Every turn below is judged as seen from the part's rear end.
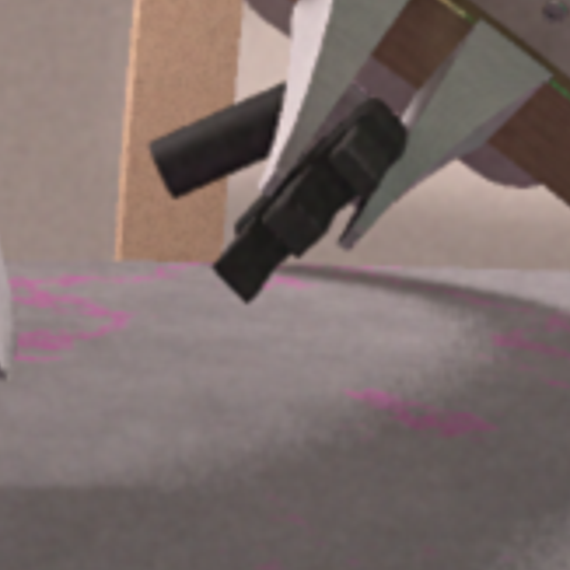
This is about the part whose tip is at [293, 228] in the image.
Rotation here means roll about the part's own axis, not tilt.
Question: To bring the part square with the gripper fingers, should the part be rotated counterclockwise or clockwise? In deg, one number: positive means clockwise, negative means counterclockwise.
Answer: 11.4
